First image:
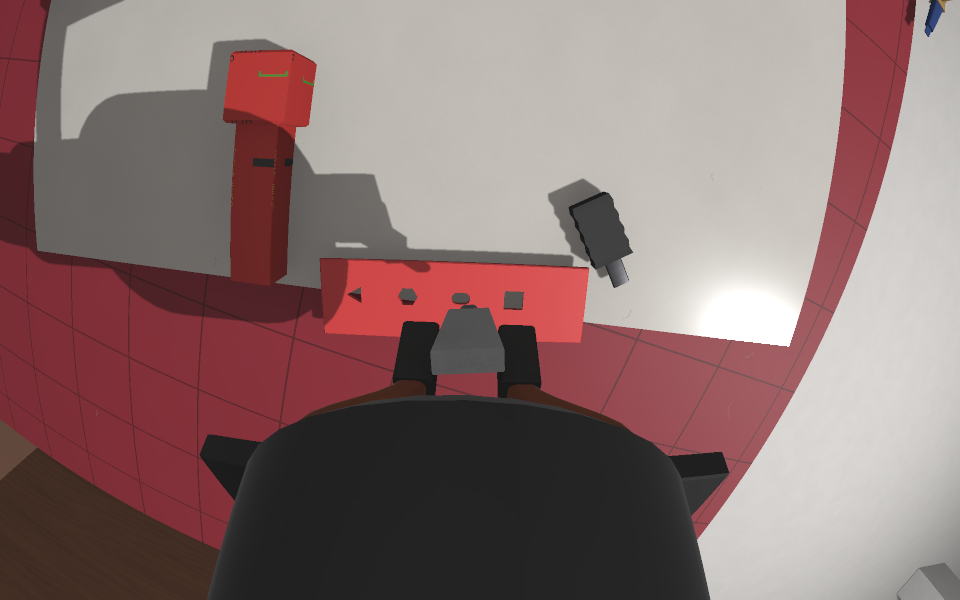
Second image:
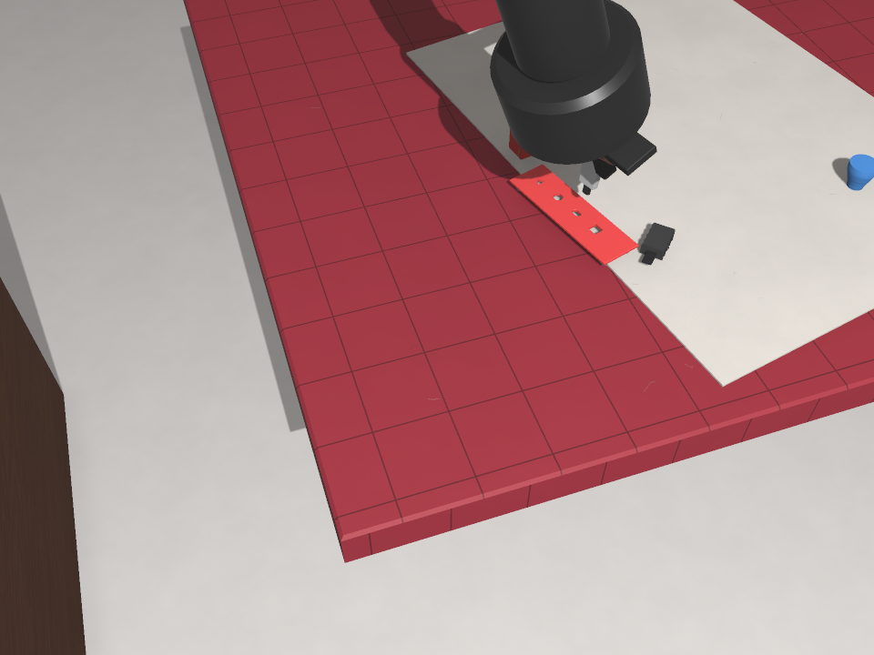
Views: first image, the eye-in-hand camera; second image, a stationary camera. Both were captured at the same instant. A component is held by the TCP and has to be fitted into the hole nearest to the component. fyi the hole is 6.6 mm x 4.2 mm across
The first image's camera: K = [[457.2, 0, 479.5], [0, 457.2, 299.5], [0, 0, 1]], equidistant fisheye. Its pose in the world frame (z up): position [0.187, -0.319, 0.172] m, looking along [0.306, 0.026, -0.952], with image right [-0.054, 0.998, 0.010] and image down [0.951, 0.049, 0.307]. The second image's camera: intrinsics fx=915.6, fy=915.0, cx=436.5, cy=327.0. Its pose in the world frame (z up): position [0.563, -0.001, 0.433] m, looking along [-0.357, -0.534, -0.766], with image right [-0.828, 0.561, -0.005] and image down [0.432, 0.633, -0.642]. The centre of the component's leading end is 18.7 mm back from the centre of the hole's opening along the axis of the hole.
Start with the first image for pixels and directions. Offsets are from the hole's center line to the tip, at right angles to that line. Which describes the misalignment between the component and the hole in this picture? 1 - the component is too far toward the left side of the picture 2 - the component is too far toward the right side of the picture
2
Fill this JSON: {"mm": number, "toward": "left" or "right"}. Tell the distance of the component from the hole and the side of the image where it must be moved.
{"mm": 3.2, "toward": "left"}
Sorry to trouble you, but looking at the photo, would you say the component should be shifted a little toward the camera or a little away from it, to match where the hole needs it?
away
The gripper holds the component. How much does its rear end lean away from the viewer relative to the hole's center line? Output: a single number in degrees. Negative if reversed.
-5
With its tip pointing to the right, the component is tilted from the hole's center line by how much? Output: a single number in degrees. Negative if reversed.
0
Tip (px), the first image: (469, 309)
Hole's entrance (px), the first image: (460, 298)
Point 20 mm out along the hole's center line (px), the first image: (458, 317)
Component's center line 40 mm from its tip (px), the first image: (467, 352)
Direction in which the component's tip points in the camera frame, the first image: [-0.02, -0.23, 0.97]
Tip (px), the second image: (586, 192)
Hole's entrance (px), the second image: (576, 212)
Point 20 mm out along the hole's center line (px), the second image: (580, 189)
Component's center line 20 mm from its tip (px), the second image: (591, 168)
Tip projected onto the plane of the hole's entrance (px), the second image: (582, 214)
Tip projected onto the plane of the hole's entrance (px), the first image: (469, 292)
